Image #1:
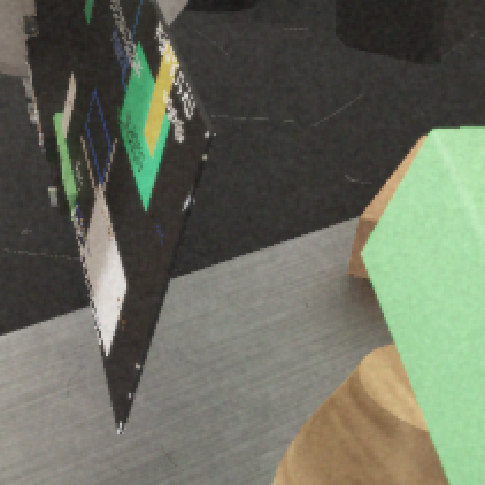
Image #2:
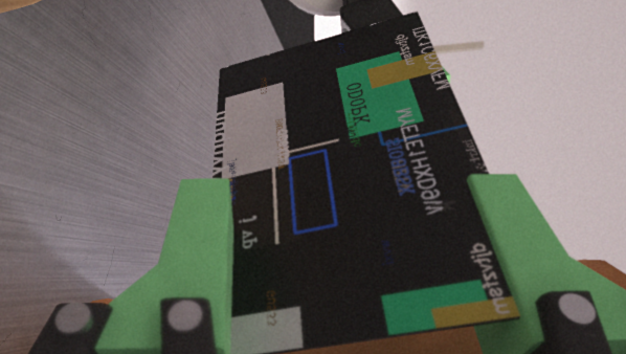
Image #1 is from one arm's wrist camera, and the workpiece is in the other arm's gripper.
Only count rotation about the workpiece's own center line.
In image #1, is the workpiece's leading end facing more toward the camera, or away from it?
toward

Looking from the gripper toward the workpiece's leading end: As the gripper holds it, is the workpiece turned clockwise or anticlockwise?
anticlockwise

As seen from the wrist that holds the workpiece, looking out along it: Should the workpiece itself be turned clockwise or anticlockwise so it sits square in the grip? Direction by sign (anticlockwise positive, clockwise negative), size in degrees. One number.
-17
